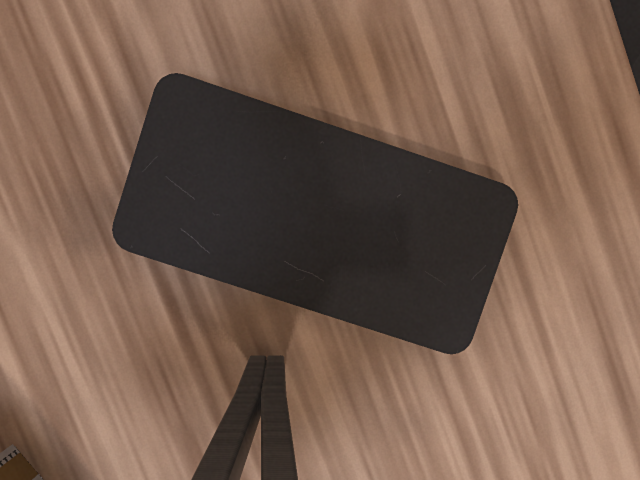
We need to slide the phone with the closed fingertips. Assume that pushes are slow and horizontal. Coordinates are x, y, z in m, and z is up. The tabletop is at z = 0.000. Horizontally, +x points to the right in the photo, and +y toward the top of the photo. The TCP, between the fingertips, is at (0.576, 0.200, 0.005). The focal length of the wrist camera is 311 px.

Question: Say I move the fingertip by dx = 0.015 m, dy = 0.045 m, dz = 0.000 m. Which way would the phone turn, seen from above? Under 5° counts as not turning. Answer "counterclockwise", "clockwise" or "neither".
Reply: neither

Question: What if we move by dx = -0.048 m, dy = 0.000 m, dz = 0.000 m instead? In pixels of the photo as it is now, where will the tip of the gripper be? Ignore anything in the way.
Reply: (148, 368)

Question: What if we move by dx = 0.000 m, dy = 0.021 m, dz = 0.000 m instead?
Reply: (267, 315)
